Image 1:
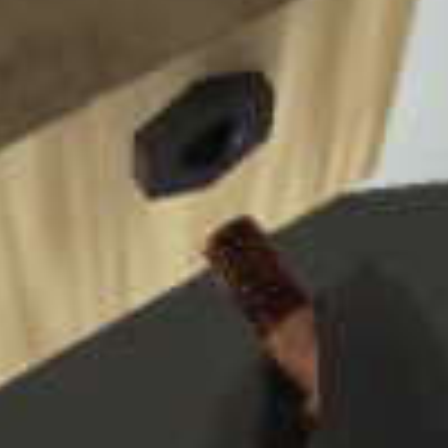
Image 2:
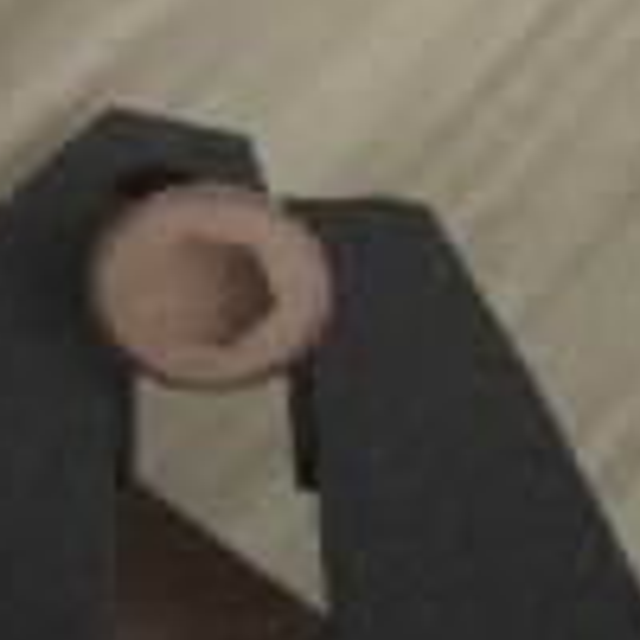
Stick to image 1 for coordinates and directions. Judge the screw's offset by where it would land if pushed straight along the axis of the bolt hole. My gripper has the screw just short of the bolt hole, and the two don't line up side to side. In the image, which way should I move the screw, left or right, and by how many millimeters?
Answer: Right, 3.5 mm
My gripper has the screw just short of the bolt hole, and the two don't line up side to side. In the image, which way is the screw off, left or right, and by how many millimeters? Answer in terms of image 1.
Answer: Left, 3.5 mm
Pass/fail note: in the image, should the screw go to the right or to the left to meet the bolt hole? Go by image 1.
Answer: To the right
